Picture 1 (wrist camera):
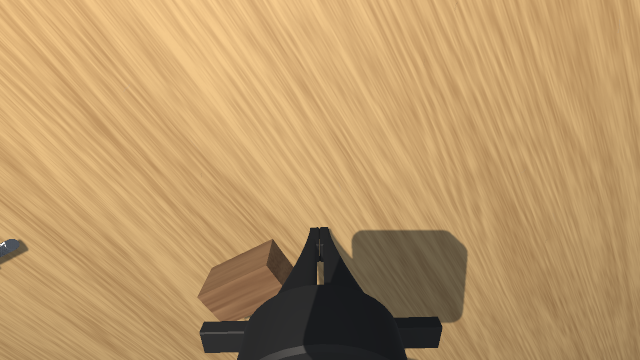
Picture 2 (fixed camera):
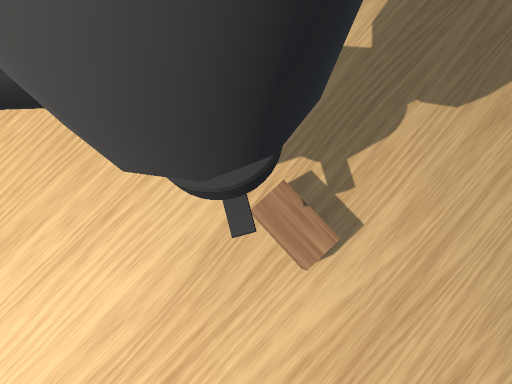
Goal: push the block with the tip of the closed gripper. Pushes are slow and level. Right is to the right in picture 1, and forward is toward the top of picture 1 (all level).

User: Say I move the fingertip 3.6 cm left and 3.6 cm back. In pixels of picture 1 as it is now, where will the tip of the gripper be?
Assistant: (268, 278)

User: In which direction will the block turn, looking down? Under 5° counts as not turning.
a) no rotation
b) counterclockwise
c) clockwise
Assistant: c
